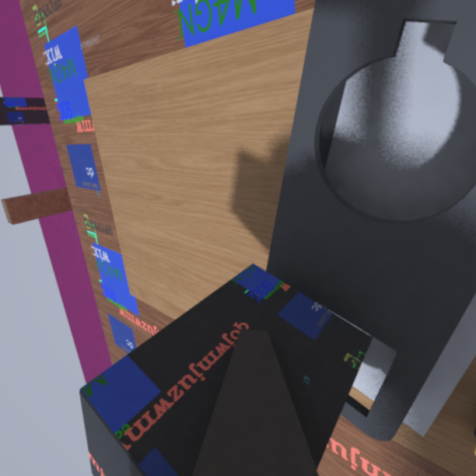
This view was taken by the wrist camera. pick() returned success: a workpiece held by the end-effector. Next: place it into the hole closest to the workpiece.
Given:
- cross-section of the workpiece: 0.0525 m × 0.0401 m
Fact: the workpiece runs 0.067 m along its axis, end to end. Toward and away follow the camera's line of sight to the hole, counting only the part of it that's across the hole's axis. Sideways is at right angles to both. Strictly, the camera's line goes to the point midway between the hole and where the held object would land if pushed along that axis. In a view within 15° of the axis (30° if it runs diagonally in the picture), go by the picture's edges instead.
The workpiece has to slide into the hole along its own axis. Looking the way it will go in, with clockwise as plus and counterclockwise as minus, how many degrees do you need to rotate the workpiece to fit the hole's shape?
-2°
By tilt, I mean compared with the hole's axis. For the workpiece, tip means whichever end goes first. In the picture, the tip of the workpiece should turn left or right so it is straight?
right
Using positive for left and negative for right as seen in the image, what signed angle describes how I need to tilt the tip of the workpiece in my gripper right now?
-2°
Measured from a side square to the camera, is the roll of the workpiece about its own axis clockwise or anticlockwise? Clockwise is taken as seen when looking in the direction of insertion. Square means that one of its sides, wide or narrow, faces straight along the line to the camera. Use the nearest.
anticlockwise
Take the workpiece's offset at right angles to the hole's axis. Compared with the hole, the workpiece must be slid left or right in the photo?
Right
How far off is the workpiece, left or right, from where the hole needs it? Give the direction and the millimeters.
12.3 mm left
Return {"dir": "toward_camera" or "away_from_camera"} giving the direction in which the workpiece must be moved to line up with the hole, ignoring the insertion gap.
{"dir": "away_from_camera"}
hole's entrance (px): [322, 347]
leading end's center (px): [295, 332]
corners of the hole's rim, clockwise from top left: [281, 281], [398, 352], [366, 417], [268, 343]
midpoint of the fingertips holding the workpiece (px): [243, 375]
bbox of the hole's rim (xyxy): [268, 281, 398, 417]
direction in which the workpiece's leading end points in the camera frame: [0.54, -0.25, 0.80]
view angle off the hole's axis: 49 deg
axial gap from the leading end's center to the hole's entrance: 12.9 mm
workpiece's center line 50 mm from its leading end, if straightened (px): [200, 443]
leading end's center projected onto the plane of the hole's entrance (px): [310, 314]
